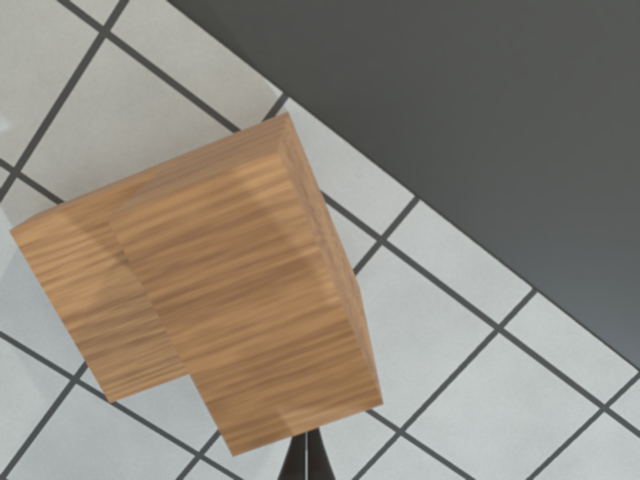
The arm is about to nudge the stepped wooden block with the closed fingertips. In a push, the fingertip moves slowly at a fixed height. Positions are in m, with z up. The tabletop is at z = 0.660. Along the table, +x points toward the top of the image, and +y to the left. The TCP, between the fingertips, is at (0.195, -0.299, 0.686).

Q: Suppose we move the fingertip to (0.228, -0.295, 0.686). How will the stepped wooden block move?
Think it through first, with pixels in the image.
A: The push goes from (306, 433) to (292, 312).
In the image, it goes mostly up.
The center of mass is at (229, 267). Projected to the push's height, it's at (227, 271).
The push's line passes right of the center of mass.
Pushing up, right of the center of mass, turns it counterclockwise.
Answer: It slides, and turns counterclockwise by about 10° (seen from above).
